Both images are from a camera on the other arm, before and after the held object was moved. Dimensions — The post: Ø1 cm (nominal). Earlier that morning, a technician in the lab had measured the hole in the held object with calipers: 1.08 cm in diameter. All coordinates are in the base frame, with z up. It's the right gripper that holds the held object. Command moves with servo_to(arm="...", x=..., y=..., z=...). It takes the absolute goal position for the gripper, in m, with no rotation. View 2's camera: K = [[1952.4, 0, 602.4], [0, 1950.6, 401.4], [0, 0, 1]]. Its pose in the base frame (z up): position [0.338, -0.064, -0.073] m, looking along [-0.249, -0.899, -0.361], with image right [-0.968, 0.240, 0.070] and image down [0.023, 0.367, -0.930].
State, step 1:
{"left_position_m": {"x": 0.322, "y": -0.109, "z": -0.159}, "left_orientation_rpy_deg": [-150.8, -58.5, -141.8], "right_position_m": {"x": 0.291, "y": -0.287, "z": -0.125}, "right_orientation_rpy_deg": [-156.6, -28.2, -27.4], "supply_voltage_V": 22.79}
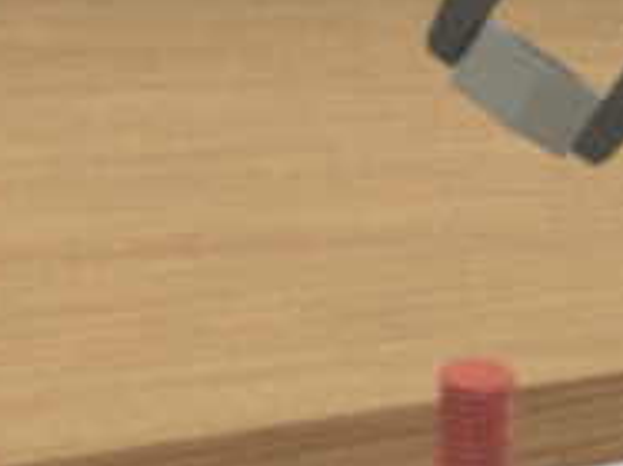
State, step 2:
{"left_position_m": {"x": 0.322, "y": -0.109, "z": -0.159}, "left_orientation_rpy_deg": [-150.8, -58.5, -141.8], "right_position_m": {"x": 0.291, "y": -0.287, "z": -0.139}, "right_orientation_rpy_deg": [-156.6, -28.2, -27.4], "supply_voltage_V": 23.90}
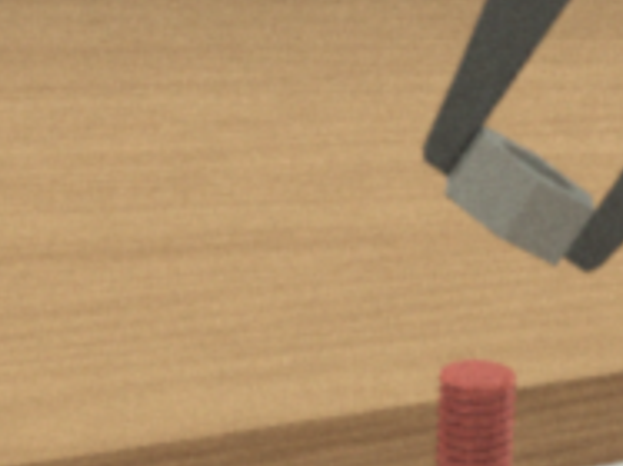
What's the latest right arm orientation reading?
[-156.6, -28.2, -27.4]
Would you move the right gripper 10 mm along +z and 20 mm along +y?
servo_to(arm="right", x=0.291, y=-0.267, z=-0.129)
